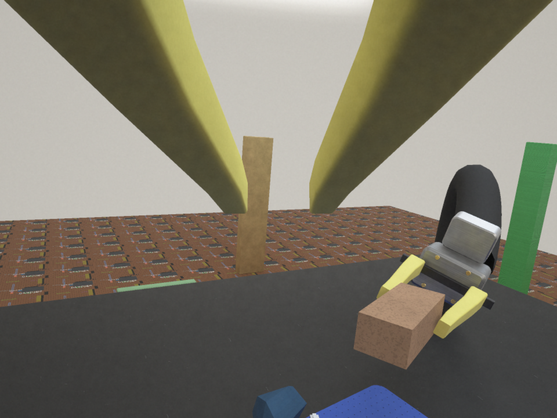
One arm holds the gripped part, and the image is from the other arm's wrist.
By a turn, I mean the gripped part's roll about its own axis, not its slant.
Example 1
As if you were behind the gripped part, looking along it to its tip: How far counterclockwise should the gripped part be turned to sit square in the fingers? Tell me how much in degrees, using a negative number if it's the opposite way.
15.5
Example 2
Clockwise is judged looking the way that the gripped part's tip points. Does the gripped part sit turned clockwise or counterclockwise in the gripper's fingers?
clockwise
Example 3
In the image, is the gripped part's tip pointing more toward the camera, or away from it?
toward
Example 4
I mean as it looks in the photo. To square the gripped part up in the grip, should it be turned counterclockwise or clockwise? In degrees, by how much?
clockwise, 15.5 deg
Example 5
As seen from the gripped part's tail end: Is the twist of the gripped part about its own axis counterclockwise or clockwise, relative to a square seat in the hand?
clockwise
